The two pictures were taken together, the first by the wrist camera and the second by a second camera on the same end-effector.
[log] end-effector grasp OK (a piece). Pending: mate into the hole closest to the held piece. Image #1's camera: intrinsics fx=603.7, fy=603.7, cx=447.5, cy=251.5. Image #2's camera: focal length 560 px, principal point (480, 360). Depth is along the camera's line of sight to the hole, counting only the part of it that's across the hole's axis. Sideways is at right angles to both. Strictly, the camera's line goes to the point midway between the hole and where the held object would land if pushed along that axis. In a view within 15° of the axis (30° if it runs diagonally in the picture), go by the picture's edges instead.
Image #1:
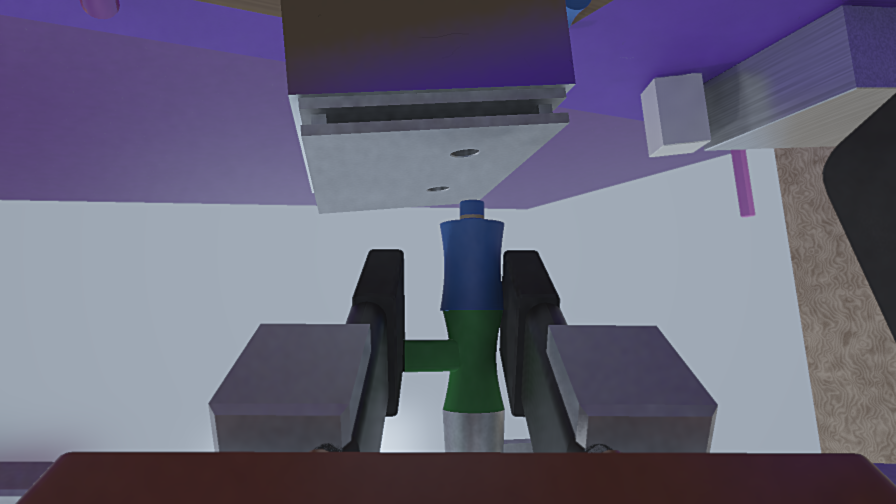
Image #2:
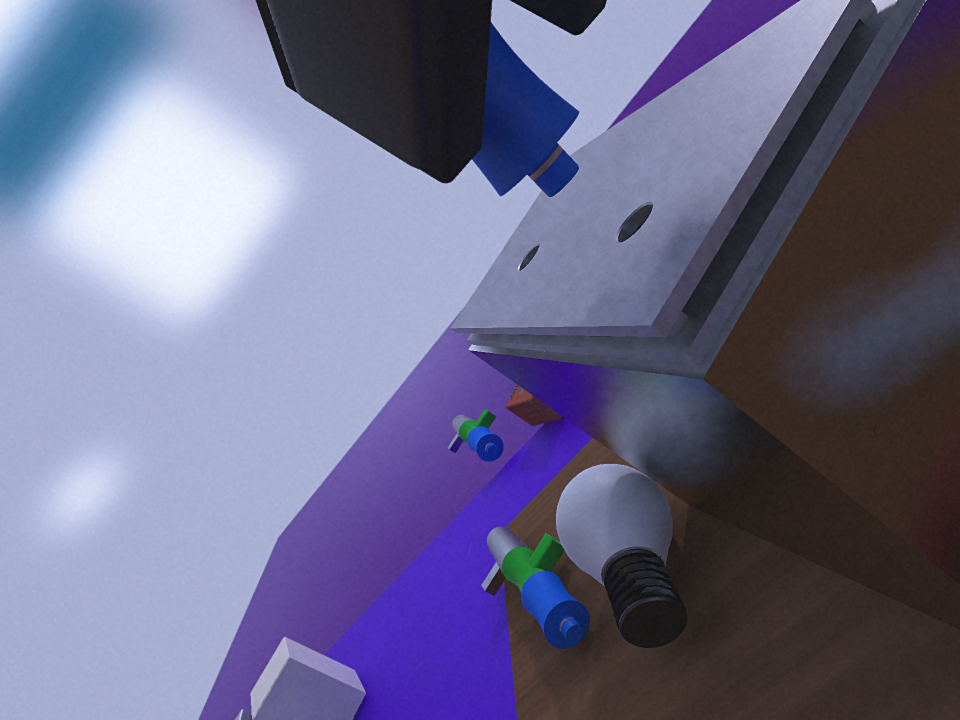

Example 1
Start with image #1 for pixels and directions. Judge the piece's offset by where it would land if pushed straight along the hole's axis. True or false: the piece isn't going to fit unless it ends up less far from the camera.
True
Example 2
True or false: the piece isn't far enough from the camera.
False
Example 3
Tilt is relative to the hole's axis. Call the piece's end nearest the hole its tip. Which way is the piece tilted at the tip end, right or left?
Right
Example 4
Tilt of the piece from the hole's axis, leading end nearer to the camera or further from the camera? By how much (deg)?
further, 2 degrees
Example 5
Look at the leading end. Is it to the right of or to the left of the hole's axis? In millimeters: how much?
right, 0.4 mm
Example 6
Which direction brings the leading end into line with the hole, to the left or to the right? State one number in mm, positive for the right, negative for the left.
-0.4
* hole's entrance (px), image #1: (465, 153)
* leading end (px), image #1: (471, 201)
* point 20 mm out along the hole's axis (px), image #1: (474, 237)
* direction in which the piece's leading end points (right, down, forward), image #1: [0.00, -0.99, 0.12]
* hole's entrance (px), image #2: (633, 222)
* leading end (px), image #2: (564, 182)
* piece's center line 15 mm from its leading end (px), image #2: (488, 102)
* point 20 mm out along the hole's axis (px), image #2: (526, 129)
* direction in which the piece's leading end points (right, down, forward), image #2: [0.73, 0.64, 0.26]
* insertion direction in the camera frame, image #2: [0.79, 0.55, 0.27]
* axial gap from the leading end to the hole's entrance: 11.2 mm
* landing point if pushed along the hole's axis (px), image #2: (620, 230)
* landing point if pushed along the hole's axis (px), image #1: (466, 155)
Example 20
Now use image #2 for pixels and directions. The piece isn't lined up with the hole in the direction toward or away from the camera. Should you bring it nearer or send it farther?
Nearer
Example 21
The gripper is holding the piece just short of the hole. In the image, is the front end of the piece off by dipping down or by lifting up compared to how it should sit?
down
